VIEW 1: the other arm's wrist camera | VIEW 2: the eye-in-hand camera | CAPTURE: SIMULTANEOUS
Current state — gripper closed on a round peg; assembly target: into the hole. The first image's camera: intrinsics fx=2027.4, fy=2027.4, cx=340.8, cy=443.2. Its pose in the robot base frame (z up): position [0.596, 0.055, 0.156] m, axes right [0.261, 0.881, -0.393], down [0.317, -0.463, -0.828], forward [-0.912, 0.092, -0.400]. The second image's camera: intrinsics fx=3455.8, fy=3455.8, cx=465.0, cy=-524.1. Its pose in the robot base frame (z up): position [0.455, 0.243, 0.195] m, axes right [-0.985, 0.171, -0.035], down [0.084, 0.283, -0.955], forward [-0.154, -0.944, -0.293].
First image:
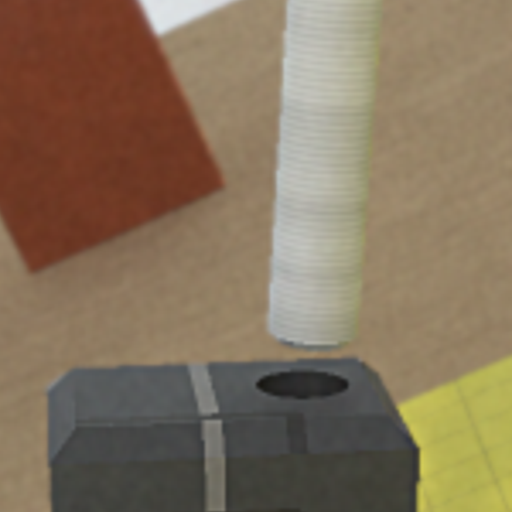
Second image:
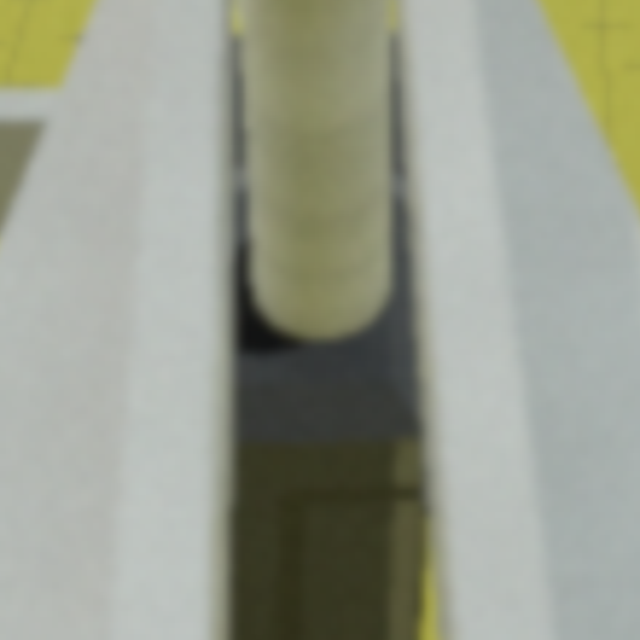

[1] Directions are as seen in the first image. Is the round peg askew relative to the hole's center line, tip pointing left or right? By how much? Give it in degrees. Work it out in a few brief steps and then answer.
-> Tip at (311, 340)
20 mm back along its center line: (328, 104)
If it were straight, that would be at (311, 103)
The difference has a component of 16.5 px right
At about 12.37 px/mm, that's 16.5 / 12.37 = 1.3 mm
Its rear end leans asin(1.3 / 20) = 4° that way, so its tip points left
Answer: 4° left
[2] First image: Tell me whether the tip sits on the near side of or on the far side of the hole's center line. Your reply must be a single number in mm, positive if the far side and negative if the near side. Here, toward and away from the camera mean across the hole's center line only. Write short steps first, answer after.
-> The first image: tip at (311, 340), hole at (302, 384)
The second image: tip at (322, 286), hole at (260, 298)
Let g be the gap along the axis, d the offset away from the first image's camera, and s the offset to the right in the first image
s ≈ 0.8 mm
In the first image it looks 3.7 mm out along the axis: 0.95 g + 0.3 d = 3.7
In the second image it looks 3.4 mm across the axis (right is positive): 0.99 d - 0.12 s = 3.4
Solving: g = 2.8 mm, d = 3.5 mm
Answer: 3.5
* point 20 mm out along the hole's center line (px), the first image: (301, 144)
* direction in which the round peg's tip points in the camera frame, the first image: [-0.07, 0.94, 0.34]
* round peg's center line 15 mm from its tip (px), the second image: (318, 130)
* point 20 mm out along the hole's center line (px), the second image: (260, 70)
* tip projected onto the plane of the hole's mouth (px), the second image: (321, 315)
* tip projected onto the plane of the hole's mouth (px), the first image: (312, 371)
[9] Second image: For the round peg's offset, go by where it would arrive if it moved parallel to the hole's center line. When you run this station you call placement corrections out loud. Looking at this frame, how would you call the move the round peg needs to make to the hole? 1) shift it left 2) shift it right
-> 1
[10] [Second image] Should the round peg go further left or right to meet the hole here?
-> left
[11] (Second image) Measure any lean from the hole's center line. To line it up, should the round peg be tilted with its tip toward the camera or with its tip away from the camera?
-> Tilt it 4° with its tip toward the camera.
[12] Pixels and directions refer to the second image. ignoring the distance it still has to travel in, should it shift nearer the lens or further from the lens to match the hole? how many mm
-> further from the lens, 1.2 mm
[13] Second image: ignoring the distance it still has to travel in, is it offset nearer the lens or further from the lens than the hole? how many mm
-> nearer the lens, 1.2 mm
